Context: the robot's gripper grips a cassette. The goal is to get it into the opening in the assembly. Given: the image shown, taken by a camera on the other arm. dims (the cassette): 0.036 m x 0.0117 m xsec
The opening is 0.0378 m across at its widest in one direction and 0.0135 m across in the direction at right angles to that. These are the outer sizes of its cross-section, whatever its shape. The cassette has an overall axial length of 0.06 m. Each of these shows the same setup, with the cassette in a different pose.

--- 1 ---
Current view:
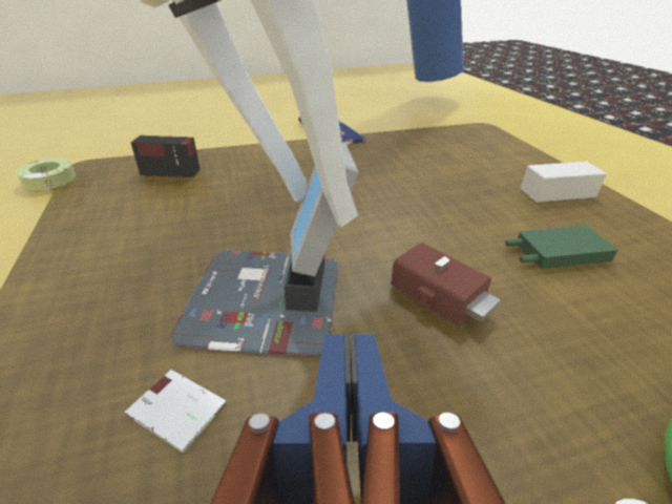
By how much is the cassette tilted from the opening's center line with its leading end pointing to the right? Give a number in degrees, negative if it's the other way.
-20
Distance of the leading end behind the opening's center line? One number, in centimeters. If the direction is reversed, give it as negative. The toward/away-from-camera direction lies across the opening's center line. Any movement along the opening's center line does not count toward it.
0.1
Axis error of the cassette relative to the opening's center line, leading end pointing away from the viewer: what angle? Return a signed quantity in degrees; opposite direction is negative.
-3
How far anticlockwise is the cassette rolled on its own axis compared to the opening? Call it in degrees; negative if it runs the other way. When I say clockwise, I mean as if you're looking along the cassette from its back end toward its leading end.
11
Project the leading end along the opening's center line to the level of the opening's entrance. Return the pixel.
(301, 261)

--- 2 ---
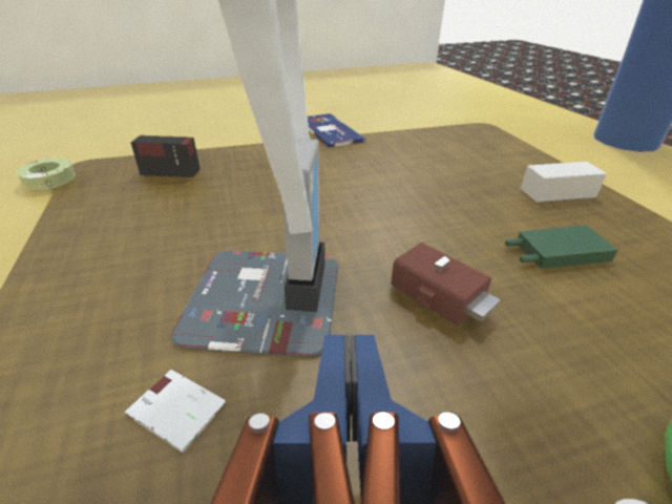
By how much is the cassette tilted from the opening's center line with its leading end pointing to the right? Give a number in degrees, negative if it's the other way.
0
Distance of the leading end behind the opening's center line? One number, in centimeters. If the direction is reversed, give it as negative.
-0.1
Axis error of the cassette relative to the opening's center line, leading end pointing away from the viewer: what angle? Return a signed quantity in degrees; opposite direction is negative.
0
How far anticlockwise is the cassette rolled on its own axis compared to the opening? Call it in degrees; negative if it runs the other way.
0
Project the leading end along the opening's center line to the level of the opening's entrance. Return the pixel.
(305, 263)

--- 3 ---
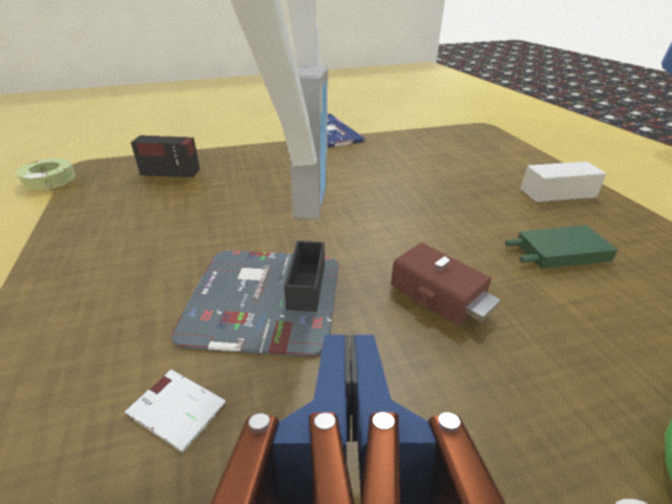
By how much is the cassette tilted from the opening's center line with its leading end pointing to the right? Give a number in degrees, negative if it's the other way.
-1
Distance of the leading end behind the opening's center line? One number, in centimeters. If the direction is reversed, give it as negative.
-0.1
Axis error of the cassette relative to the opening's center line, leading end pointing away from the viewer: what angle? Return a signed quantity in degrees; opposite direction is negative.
-6
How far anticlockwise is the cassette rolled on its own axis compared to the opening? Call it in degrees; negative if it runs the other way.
0
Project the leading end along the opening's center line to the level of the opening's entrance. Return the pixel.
(312, 262)

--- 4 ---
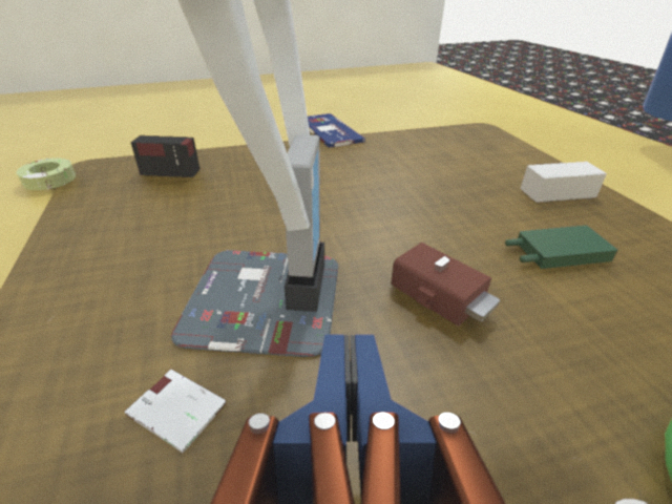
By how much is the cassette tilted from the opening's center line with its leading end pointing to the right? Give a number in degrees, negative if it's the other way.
0
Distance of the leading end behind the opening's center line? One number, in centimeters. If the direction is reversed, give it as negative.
0.0
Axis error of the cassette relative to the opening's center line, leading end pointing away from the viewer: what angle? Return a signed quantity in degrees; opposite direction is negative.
0
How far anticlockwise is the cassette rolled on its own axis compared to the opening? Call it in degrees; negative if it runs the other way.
0
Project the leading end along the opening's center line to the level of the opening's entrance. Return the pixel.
(306, 262)

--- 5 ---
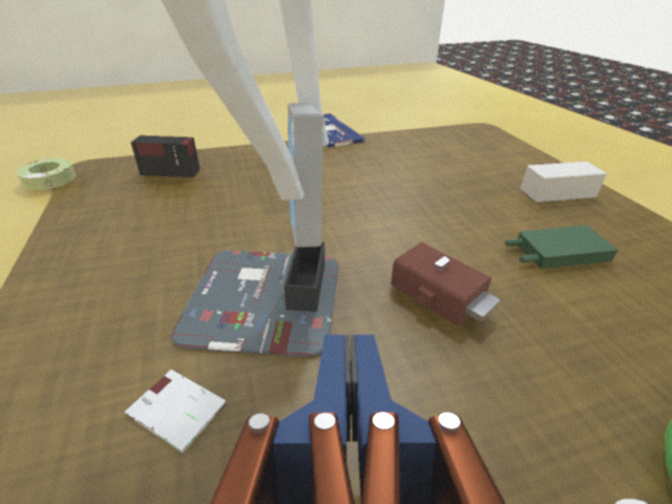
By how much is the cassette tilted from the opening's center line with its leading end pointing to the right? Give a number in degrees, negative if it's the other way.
-2
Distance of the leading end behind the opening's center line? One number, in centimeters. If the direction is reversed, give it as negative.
-0.2
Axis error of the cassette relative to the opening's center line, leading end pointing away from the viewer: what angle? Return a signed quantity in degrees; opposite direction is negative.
-9
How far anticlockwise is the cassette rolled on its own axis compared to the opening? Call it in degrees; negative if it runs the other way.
15
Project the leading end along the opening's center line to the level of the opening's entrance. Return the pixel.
(305, 264)

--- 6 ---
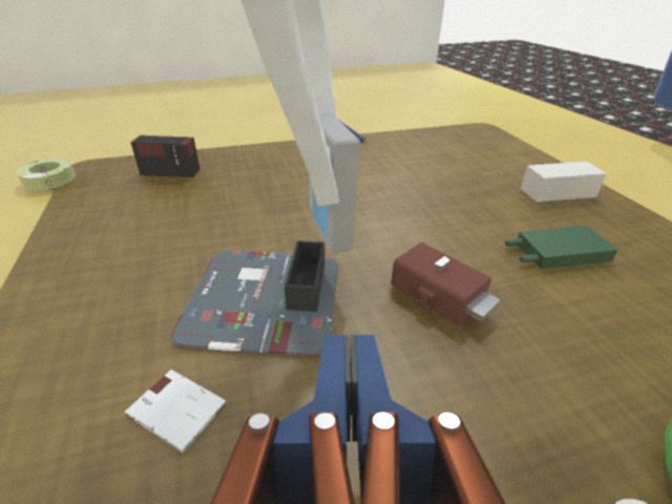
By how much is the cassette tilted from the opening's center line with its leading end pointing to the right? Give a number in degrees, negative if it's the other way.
-1
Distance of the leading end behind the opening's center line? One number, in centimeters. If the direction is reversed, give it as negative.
1.0
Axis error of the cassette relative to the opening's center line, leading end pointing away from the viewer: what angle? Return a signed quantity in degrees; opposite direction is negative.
2
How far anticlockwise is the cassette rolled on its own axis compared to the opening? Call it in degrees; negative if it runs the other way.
25
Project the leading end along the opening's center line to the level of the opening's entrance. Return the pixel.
(330, 251)

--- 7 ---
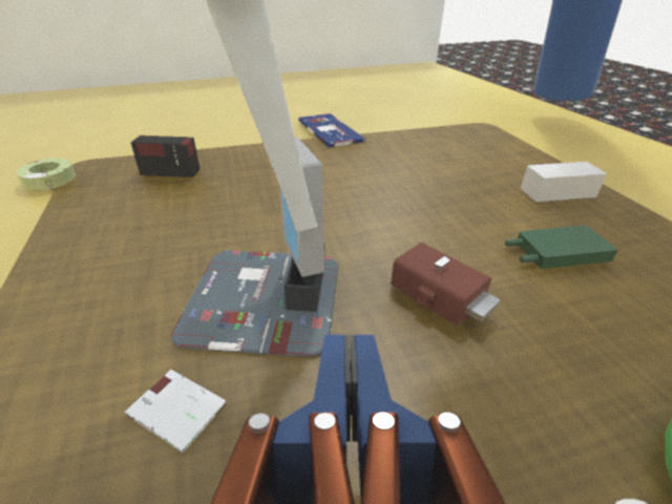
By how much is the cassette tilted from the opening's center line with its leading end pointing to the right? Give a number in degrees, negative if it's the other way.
1
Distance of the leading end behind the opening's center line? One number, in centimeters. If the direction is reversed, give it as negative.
0.2
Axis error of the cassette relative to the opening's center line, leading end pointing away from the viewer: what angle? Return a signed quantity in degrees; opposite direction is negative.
-1
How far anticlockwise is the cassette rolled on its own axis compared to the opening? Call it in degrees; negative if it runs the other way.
25
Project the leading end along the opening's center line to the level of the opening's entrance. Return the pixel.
(303, 259)
